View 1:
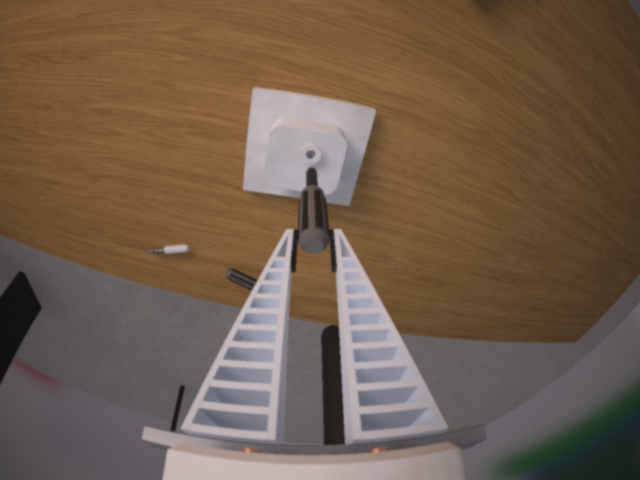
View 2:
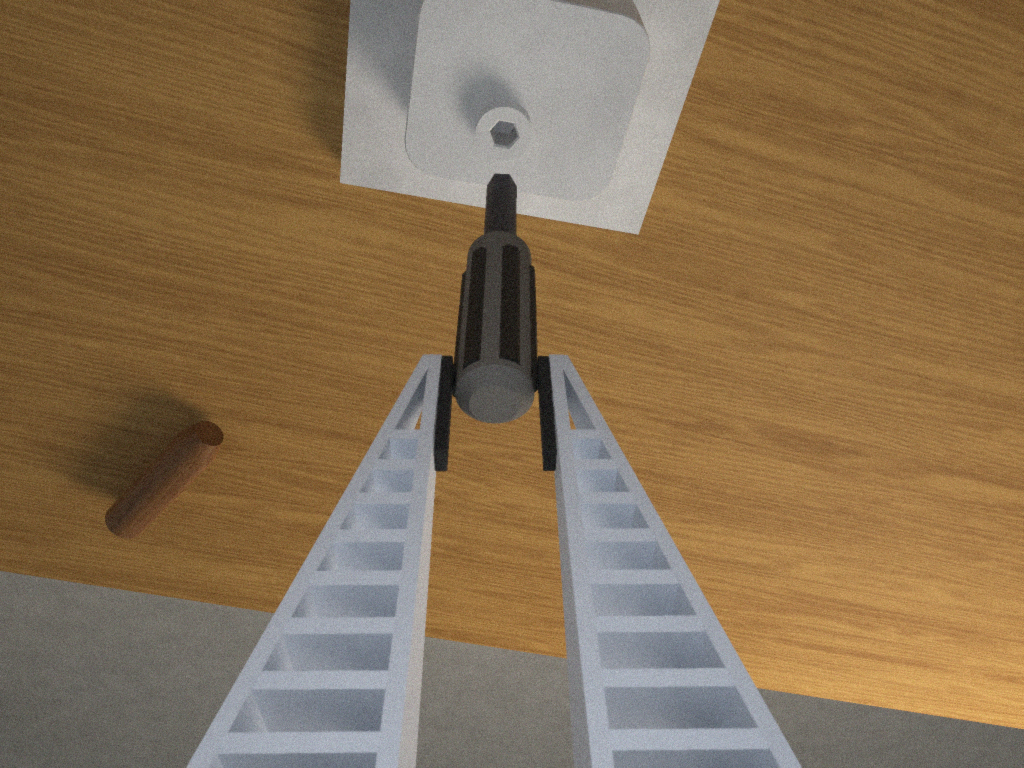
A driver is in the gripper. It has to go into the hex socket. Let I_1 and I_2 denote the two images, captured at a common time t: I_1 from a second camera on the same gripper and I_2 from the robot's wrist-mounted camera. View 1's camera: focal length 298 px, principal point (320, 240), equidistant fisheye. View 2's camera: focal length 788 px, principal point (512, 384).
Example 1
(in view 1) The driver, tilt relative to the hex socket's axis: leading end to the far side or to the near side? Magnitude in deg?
0°
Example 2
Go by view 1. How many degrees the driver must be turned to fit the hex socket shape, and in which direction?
10° clockwise
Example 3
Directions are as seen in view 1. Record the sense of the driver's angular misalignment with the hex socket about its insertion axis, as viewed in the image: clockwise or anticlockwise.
anticlockwise
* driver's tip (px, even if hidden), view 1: (311, 171)
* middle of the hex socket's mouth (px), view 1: (311, 155)
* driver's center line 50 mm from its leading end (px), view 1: (312, 202)
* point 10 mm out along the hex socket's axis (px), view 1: (310, 159)
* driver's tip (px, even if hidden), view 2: (501, 184)
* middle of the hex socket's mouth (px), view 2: (503, 134)
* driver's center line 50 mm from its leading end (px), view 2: (498, 281)
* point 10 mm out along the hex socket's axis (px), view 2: (503, 147)
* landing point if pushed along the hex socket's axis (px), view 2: (502, 133)
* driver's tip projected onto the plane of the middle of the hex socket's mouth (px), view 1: (311, 155)
